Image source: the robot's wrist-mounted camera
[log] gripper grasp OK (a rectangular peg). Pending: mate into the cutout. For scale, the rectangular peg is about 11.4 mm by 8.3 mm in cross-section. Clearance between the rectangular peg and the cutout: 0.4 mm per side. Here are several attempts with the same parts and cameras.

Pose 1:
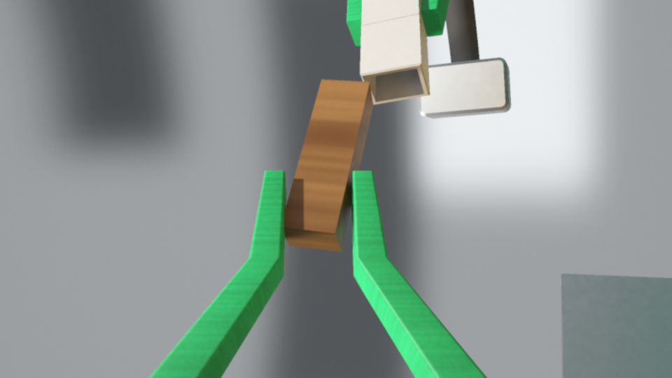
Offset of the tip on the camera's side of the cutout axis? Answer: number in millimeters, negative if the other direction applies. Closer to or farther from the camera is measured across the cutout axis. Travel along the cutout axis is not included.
1.9
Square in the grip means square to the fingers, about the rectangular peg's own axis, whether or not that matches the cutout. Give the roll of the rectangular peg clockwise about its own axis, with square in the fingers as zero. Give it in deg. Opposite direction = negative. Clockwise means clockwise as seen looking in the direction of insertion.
-10
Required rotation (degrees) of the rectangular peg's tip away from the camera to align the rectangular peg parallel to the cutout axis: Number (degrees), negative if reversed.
2
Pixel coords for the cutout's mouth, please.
[395, 85]

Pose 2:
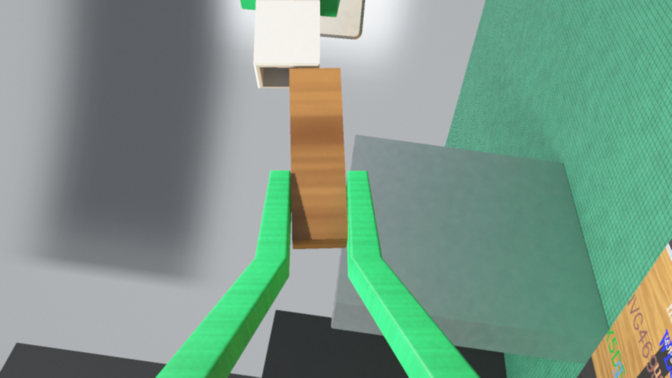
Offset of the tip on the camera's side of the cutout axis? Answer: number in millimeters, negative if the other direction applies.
0.9
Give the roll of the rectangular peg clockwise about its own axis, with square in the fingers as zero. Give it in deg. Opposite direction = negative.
1
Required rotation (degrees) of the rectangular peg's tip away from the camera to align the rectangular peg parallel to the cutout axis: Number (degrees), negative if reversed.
0
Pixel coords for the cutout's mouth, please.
[287, 77]

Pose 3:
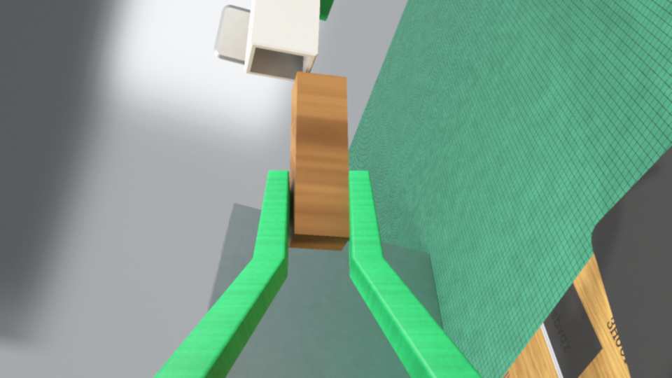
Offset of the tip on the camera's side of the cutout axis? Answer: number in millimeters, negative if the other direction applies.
-6.0
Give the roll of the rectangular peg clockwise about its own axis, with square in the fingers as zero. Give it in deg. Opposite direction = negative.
11
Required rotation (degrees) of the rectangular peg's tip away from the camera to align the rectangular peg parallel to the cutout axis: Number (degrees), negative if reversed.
1
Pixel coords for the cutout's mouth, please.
[279, 64]

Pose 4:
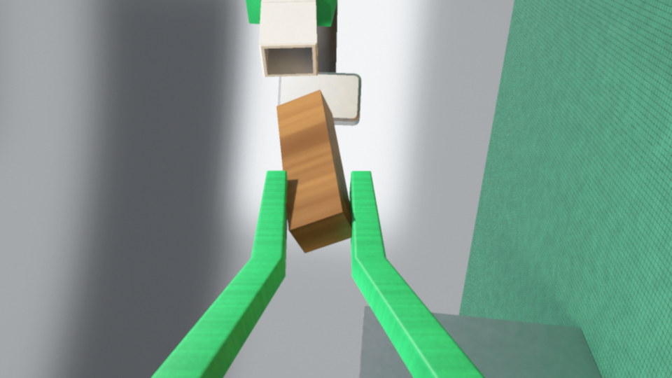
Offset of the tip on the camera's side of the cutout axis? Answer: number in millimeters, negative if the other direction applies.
0.2
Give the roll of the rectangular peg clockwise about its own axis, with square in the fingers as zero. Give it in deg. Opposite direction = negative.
-22
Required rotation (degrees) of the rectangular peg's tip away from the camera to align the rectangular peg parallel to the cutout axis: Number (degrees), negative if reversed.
-8
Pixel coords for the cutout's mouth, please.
[289, 61]
